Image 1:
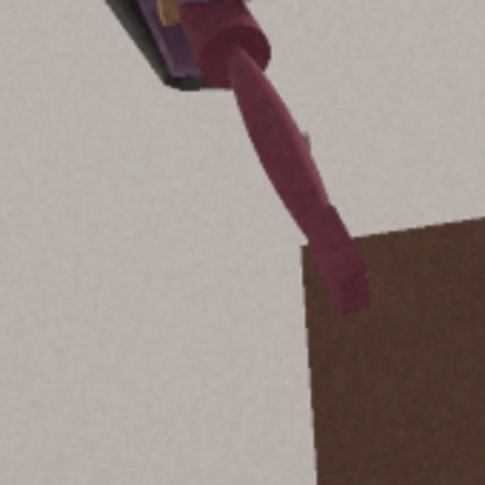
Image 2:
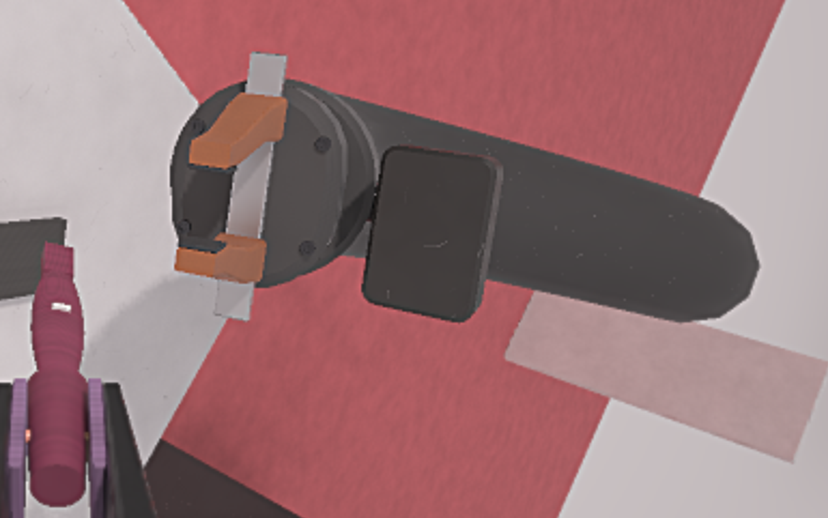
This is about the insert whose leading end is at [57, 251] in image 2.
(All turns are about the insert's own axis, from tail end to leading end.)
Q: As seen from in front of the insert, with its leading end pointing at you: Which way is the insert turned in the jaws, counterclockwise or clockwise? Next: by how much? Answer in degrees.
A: 12.9° counterclockwise
